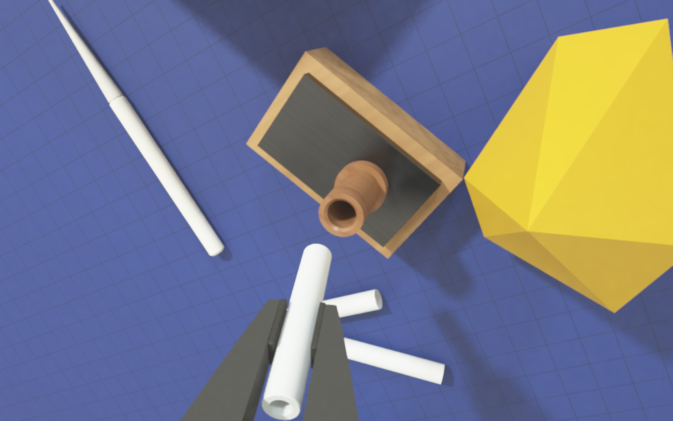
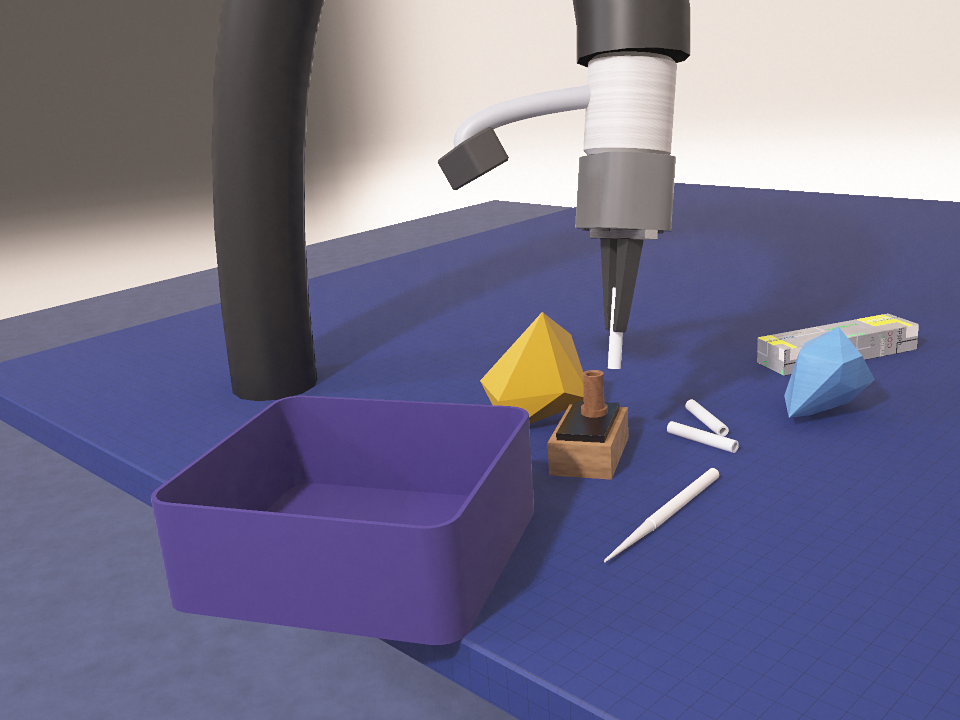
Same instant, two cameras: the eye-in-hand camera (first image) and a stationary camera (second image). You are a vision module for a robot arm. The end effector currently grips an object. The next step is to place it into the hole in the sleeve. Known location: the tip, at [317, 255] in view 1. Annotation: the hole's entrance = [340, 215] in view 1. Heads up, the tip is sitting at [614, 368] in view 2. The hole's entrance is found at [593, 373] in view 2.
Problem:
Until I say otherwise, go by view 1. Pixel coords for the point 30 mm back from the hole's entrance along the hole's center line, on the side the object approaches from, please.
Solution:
[306, 262]
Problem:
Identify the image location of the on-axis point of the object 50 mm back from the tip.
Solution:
[282, 399]
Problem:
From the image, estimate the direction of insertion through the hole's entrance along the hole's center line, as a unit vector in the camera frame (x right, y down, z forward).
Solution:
[0.28, -0.36, 0.89]
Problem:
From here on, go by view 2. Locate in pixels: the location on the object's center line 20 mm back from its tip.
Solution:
[616, 337]
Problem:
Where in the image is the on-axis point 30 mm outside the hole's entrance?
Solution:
[591, 329]
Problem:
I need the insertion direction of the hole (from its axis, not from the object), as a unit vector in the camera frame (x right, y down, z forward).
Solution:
[0.07, 0.94, 0.32]
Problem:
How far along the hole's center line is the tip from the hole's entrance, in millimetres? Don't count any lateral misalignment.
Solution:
3.3 mm
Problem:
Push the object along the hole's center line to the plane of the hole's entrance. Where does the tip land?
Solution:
[614, 373]
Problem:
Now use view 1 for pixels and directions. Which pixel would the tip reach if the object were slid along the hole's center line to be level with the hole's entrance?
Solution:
[321, 250]
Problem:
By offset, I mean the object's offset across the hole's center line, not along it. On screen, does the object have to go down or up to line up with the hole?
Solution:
Up
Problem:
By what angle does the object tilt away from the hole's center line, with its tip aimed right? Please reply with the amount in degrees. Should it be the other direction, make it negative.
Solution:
-9
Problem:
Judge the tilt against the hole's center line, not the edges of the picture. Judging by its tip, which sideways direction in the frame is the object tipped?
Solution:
Left
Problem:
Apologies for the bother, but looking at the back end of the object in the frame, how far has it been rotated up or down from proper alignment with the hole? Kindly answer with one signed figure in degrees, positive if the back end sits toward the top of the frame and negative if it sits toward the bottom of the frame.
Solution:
-10°
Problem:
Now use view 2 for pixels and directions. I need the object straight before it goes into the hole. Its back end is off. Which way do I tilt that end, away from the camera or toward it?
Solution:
Toward the camera.
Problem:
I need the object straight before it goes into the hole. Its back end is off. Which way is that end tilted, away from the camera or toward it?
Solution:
Away from the camera.
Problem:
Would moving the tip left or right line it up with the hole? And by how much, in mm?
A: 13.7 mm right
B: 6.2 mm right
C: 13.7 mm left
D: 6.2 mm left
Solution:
C
